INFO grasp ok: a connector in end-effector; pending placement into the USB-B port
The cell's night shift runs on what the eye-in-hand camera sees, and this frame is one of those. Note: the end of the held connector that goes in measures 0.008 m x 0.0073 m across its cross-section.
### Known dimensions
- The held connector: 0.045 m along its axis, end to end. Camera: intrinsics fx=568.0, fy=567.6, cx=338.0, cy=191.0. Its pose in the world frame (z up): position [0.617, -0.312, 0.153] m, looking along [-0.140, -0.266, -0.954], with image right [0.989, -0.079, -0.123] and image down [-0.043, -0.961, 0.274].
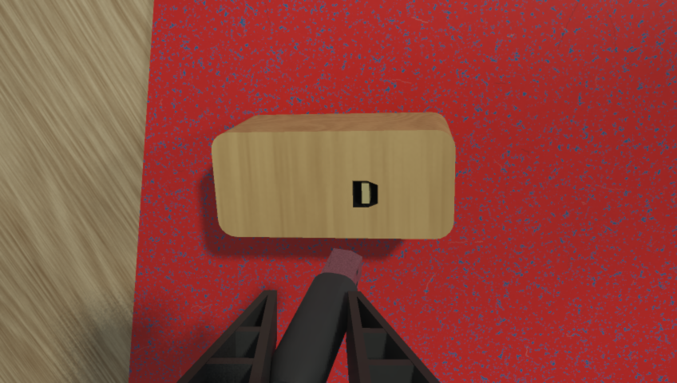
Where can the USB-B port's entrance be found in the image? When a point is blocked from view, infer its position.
x=365, y=194

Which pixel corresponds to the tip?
x=347, y=263

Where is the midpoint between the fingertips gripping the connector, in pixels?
x=311, y=315

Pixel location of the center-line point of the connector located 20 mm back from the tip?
x=325, y=311

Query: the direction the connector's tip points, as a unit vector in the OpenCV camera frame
[0.25, -0.41, 0.88]

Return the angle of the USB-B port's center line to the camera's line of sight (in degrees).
17°

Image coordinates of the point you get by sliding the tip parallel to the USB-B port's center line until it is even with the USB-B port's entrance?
x=360, y=218

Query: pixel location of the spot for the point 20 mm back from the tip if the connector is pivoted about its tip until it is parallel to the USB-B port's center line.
x=337, y=300

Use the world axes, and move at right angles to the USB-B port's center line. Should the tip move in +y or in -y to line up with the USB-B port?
+y

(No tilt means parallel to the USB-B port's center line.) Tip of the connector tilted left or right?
Right

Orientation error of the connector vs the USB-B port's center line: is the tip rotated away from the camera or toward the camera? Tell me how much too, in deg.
Toward, 11°

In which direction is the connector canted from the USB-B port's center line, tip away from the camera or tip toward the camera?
Toward

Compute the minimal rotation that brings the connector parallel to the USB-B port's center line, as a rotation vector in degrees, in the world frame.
[-8, 8, 0]

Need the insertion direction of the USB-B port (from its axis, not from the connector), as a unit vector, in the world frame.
[0.00, 0.00, -1.00]

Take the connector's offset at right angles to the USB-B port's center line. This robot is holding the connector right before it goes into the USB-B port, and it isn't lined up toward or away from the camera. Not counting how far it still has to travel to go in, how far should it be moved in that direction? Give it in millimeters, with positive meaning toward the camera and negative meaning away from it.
+8.1 mm

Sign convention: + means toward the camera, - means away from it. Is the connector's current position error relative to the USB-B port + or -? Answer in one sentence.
The error is -.
